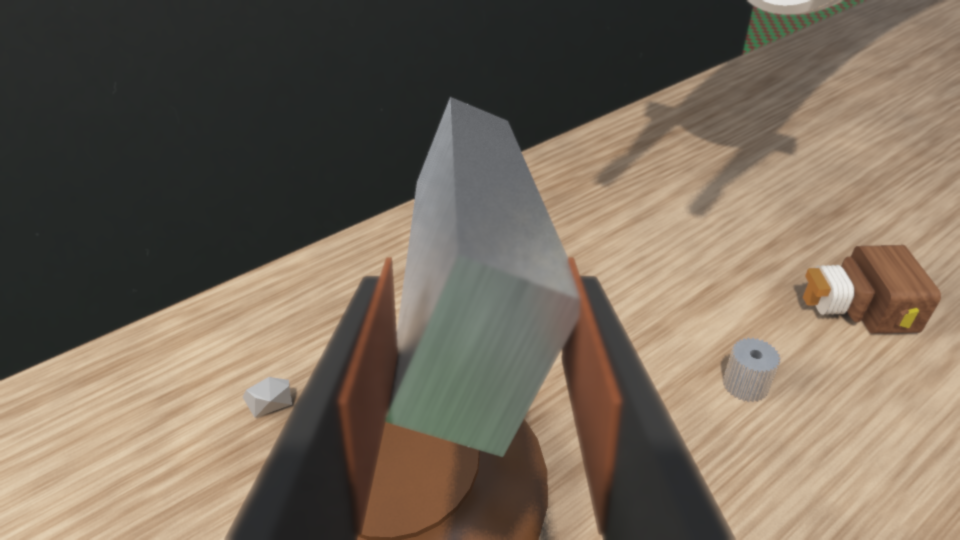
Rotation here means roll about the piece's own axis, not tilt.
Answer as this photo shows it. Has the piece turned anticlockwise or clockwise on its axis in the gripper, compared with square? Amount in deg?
22.9° clockwise
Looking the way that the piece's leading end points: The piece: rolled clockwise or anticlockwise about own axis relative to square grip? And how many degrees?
22.9° clockwise
